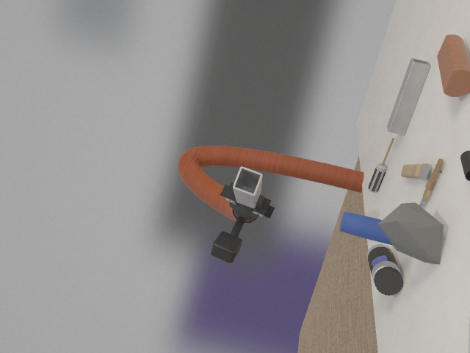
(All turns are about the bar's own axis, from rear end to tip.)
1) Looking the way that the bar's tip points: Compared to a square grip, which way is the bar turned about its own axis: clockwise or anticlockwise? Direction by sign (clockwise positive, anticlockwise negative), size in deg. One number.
+5

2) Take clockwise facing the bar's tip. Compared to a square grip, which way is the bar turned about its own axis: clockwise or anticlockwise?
Anticlockwise
